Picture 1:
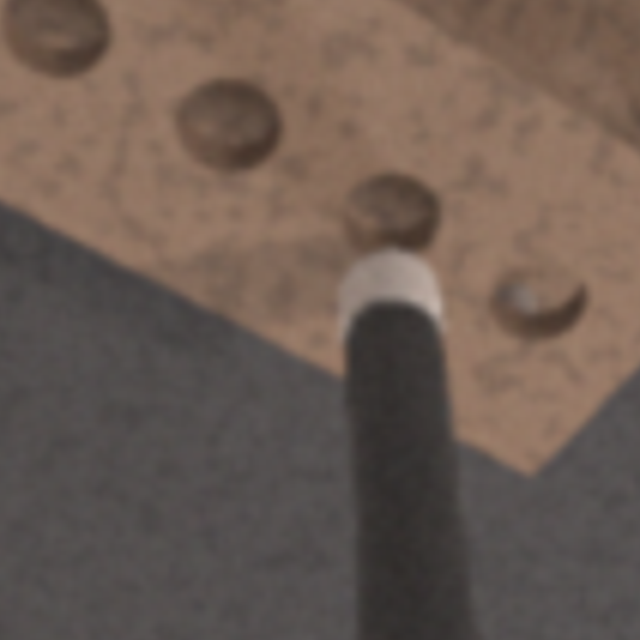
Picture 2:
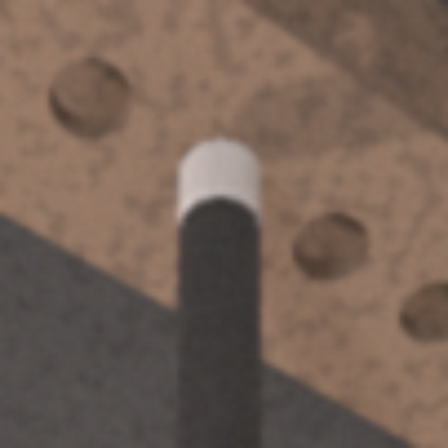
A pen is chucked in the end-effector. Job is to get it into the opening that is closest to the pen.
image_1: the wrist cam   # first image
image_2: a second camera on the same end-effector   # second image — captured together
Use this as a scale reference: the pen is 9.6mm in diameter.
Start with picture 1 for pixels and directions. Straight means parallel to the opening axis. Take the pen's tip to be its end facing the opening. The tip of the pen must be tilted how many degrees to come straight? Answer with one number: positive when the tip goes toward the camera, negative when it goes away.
+9°
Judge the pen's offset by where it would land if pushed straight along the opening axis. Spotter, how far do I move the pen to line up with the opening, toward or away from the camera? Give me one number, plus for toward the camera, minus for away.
+4.5 mm
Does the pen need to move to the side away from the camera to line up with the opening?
No
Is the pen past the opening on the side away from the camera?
Yes
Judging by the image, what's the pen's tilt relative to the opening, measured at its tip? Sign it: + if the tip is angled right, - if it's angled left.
-2°
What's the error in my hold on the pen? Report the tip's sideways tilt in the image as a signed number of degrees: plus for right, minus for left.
-2°
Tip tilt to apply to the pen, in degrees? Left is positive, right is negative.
-2°
